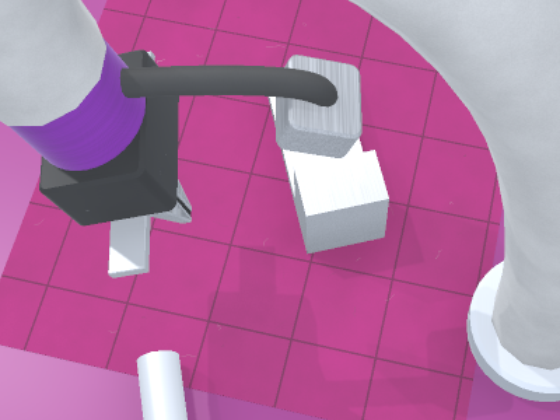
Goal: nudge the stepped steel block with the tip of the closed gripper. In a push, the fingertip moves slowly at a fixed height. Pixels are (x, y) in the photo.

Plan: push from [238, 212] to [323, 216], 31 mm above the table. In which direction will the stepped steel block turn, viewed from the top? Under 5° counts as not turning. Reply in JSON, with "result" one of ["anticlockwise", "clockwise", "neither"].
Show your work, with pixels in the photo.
In the photo, it goes mostly right.
The center of mass is at [332, 179]. Projected to the push's height, it's at [332, 172].
The push's line passes below the center of mass.
Pushing right, below the center of mass, turns it counterclockwise.
Answer: {"result": "anticlockwise"}
